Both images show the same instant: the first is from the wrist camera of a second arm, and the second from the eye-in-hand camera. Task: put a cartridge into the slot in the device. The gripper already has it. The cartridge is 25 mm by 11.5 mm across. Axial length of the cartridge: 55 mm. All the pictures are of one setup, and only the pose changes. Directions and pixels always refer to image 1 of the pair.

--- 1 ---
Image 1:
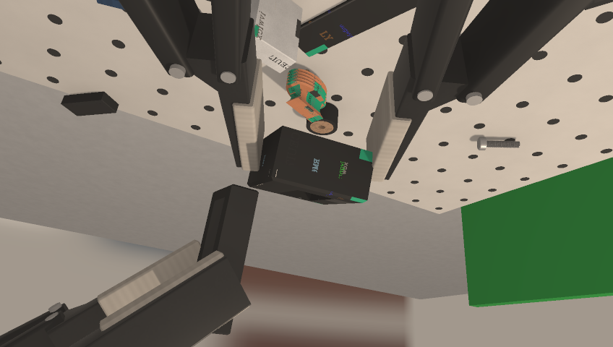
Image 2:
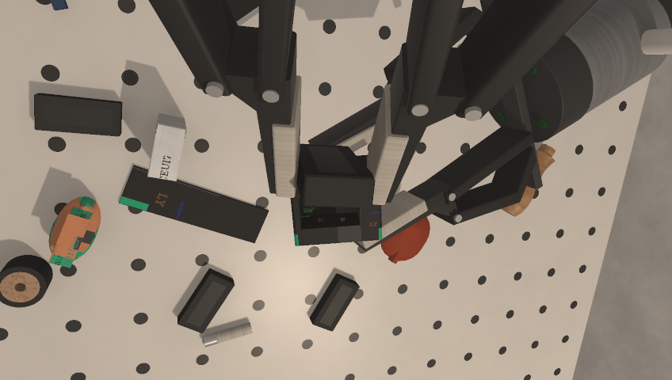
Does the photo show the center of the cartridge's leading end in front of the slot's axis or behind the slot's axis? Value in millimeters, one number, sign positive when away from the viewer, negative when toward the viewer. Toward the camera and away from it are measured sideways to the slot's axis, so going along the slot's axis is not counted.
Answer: -4.5

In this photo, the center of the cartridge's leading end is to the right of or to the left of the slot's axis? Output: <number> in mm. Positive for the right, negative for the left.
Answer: -29.3

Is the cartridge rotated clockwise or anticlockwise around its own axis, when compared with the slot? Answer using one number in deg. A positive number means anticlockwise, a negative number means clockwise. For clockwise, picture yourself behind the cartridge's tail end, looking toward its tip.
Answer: -8.3

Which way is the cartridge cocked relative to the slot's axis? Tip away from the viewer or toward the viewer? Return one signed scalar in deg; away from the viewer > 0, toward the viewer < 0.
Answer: 6.6
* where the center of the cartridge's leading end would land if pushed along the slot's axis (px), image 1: [237, 180]

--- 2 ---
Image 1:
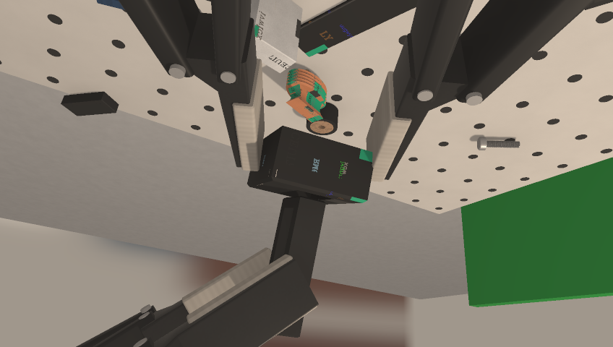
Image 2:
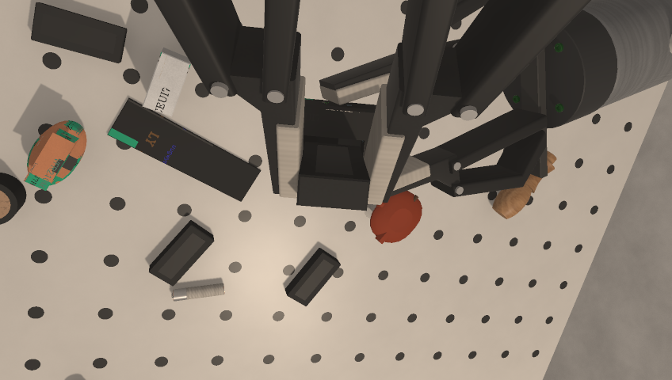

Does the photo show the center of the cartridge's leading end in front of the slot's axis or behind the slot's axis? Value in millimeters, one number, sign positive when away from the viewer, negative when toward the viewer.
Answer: 0.0

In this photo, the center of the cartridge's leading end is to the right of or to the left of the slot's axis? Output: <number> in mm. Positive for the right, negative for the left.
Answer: 0.0

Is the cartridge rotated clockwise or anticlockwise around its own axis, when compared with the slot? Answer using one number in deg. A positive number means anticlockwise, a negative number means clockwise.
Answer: 0.0

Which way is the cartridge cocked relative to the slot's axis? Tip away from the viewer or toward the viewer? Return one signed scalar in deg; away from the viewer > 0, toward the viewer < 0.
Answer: 0.0
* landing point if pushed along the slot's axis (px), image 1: [304, 195]

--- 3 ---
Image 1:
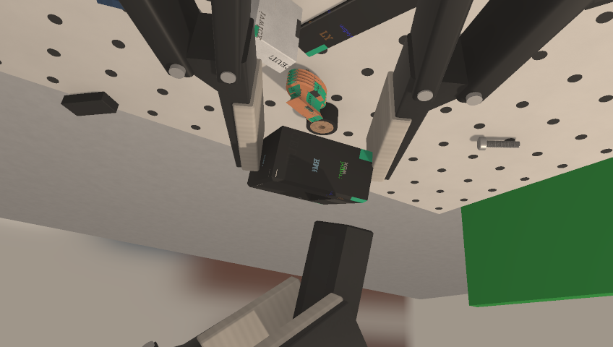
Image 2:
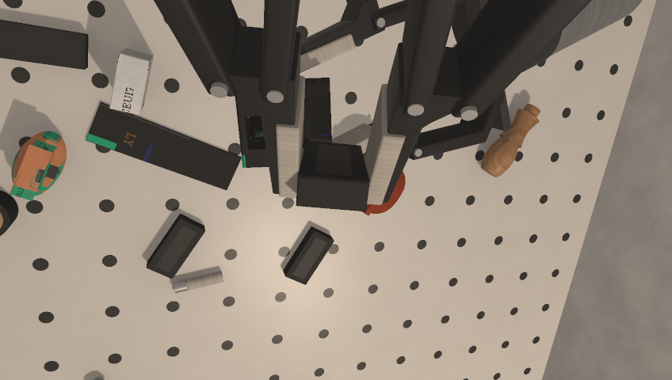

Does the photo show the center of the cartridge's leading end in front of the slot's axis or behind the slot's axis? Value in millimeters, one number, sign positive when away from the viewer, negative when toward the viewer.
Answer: -20.6

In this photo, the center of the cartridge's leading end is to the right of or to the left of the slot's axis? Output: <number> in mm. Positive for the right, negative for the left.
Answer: 17.8

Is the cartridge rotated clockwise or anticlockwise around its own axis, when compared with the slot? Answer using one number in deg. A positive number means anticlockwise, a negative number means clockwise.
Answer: -7.1

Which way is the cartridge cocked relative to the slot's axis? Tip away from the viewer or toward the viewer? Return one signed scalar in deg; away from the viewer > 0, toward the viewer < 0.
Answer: -0.3
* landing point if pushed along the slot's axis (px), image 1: [347, 198]
